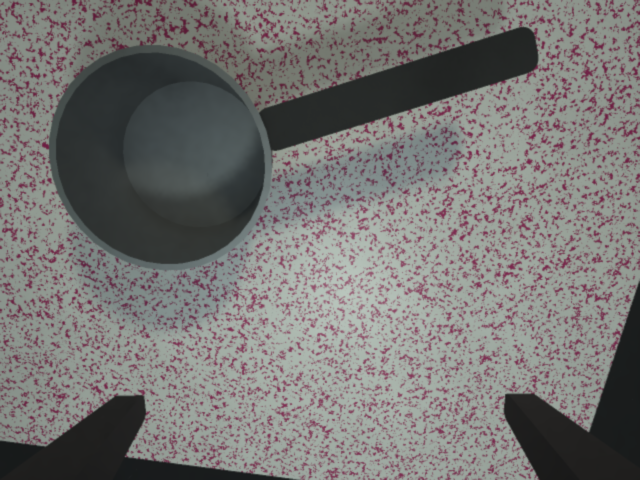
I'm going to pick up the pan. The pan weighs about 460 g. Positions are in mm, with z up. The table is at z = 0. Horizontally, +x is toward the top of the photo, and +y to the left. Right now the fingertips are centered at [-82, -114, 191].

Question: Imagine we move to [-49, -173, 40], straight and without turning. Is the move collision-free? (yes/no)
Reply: yes

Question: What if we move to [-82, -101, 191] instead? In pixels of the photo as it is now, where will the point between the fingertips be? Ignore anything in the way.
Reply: [276, 403]

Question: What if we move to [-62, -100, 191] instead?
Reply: [269, 336]

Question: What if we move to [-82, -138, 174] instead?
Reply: [398, 370]

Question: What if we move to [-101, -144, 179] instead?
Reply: [418, 435]

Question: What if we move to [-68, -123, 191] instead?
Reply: [356, 356]

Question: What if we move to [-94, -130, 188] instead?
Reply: [378, 432]

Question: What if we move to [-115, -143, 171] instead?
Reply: [411, 456]
